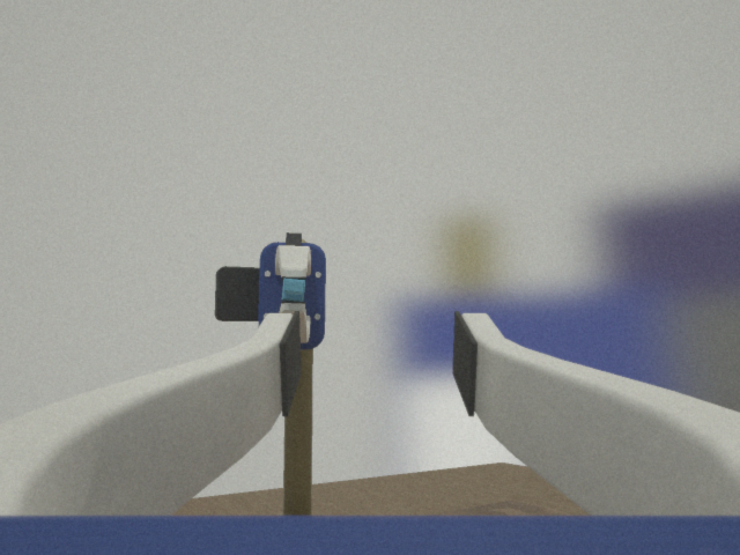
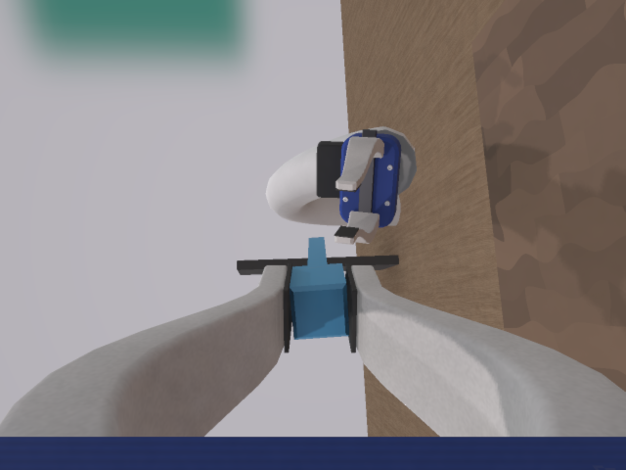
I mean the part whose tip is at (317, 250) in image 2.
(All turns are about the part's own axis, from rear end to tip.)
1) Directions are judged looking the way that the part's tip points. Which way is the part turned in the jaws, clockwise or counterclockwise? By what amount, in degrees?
4 deg counterclockwise

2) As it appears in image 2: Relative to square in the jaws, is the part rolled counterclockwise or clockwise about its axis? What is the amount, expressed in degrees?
4 deg counterclockwise
